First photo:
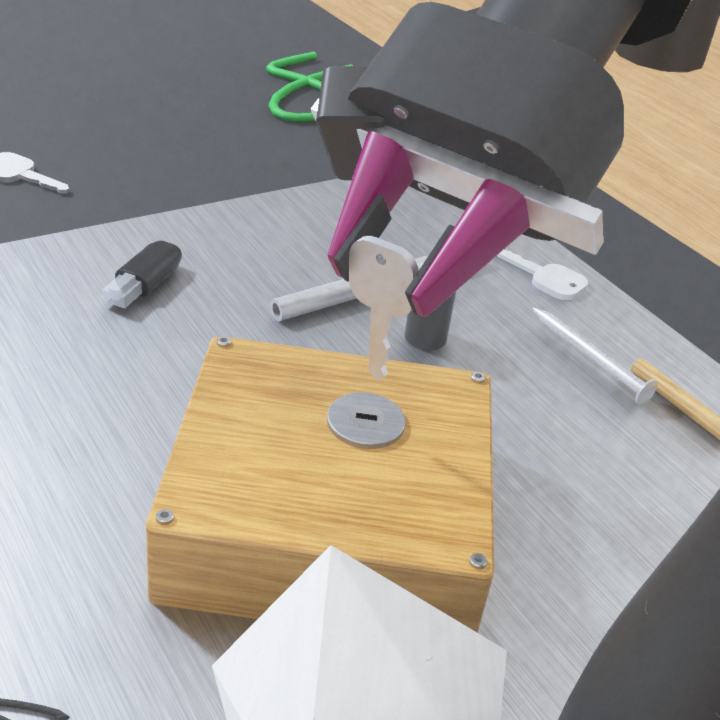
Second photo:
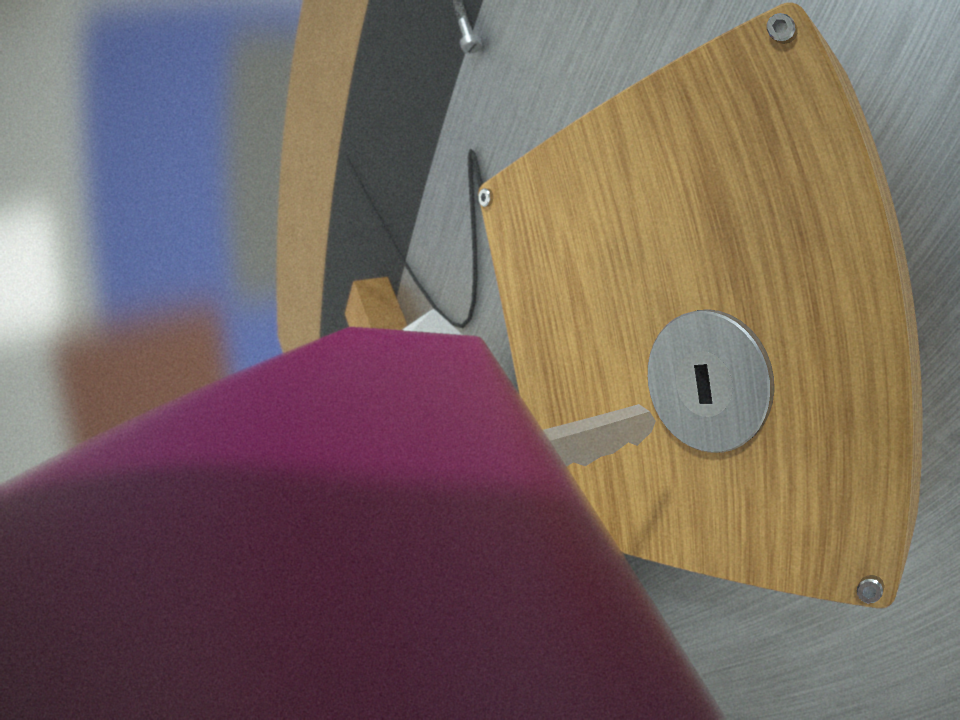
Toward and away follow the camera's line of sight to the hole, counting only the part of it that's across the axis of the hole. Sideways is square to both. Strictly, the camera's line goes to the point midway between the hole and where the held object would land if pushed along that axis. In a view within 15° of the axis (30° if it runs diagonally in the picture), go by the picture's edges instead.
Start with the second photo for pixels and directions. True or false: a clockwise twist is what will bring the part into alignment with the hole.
False

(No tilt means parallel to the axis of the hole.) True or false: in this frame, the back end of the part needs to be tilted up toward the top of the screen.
False

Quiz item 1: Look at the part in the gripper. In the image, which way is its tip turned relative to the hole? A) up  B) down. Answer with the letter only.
B

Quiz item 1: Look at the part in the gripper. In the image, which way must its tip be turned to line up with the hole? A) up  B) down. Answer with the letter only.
A

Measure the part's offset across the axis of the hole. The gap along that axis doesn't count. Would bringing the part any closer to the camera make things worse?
No

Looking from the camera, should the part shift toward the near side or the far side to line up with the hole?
Near side

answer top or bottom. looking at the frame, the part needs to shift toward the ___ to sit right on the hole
top
